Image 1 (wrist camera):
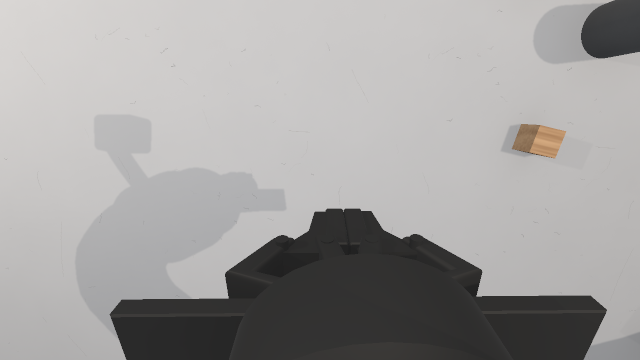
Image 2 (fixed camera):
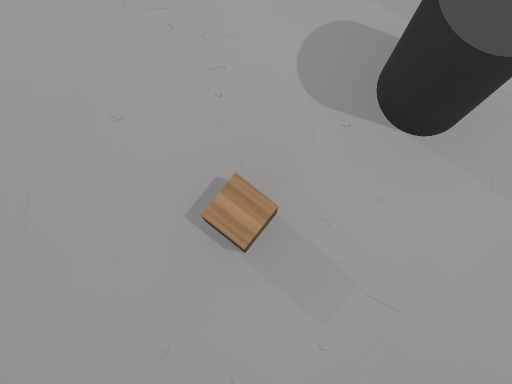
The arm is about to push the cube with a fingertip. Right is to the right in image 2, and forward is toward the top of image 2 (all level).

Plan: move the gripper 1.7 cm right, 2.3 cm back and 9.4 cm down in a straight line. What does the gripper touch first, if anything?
Nothing
